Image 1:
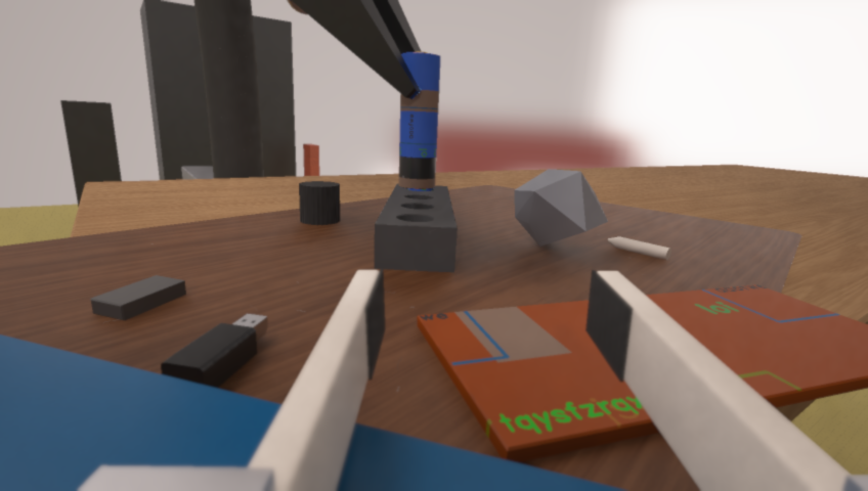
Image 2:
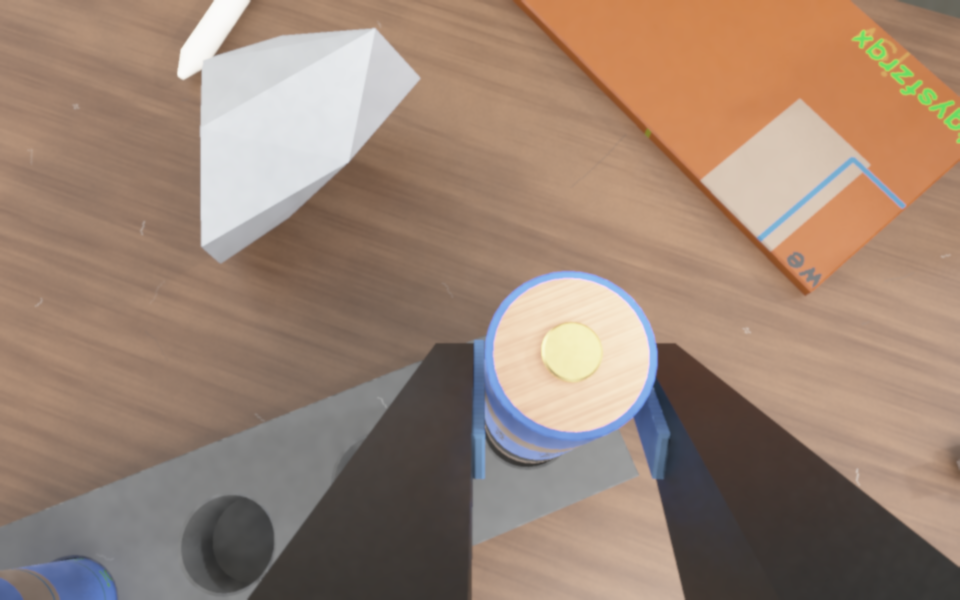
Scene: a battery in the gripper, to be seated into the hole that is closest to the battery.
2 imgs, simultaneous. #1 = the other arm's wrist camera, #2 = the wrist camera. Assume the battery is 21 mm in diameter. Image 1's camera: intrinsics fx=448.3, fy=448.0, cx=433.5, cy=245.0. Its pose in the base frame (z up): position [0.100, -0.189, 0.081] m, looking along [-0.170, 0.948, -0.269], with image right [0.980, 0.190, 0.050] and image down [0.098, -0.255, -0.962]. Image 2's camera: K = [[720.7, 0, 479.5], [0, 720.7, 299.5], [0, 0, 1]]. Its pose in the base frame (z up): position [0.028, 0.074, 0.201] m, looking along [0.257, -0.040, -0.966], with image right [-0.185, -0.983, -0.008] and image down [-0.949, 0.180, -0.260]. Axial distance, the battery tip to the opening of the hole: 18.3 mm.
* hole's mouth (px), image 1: x=415, y=217
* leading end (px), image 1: x=416, y=186
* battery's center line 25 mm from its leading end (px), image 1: x=418, y=141
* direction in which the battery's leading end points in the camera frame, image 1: [-0.04, 0.96, 0.28]
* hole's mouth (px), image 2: x=526, y=420
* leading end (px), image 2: x=531, y=413
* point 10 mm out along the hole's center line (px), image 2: x=529, y=416
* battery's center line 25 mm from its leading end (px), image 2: x=540, y=398
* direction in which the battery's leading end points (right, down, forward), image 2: [0.00, 0.26, 0.97]
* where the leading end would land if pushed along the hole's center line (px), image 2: x=526, y=421
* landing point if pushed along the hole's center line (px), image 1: x=415, y=217
